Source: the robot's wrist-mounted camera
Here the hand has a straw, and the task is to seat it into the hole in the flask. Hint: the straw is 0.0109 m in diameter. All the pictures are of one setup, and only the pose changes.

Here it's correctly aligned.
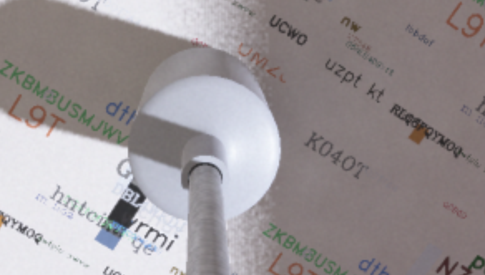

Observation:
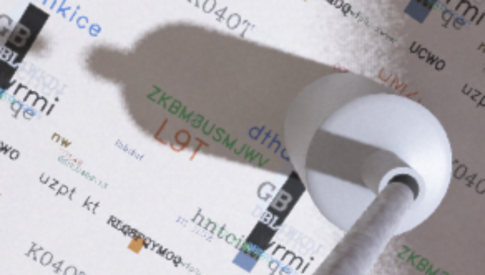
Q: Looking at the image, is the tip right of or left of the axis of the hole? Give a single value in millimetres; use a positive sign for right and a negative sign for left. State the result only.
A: -6.7
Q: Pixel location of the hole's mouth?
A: [402, 190]
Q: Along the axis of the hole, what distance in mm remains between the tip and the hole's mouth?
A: 19.5 mm

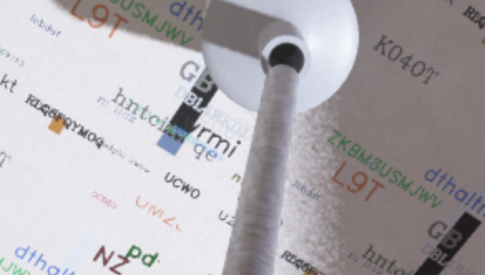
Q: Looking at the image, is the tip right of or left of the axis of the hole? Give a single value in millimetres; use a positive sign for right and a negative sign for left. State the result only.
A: -1.8
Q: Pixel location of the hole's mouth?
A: [286, 60]
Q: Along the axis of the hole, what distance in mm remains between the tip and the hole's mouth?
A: Unclear from nearly end-on: about 0 to 19 mm. A side view would settle it.

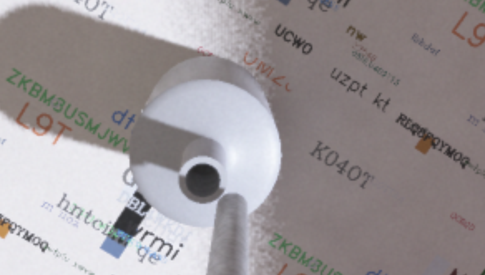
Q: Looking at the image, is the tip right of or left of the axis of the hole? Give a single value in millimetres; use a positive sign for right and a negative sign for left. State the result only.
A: 10.2
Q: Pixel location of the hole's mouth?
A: [202, 180]
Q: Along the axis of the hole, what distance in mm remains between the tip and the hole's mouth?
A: Unclear from nearly end-on: about 0 to 12 mm. A side view would settle it.

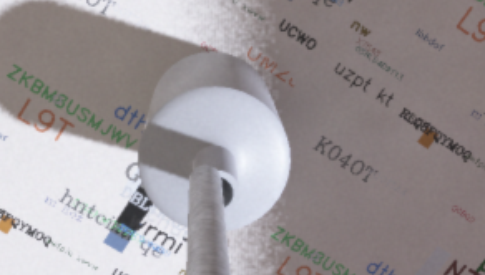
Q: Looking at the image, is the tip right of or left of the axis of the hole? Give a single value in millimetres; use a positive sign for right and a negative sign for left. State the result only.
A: -3.4
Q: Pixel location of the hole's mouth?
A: [215, 193]
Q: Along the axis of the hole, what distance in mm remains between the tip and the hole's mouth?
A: 0.3 mm

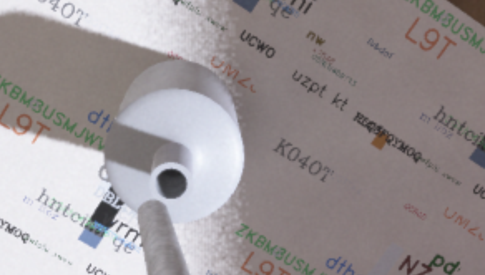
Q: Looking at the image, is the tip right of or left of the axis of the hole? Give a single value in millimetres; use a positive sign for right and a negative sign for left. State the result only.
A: -5.0
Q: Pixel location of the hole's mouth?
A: [171, 183]
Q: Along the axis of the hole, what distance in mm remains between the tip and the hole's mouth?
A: 30.1 mm

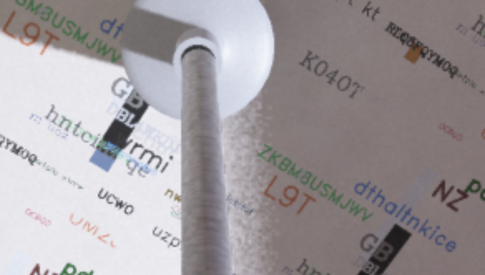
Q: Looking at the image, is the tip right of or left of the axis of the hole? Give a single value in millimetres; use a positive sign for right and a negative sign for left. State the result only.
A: 0.3
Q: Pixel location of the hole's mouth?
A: [197, 62]
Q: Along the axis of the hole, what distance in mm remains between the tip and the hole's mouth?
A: Unclear from nearly end-on: about 0 to 27 mm. A side view would settle it.

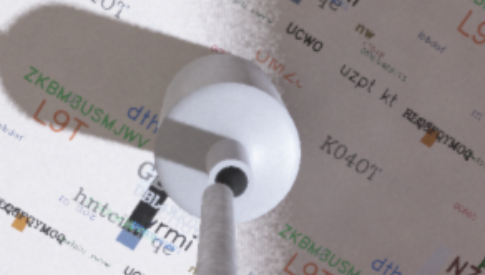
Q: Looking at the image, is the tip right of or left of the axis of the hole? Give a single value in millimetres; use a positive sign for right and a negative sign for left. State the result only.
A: -5.2
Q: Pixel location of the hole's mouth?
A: [231, 182]
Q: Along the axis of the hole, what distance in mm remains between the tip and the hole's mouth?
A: 13.1 mm
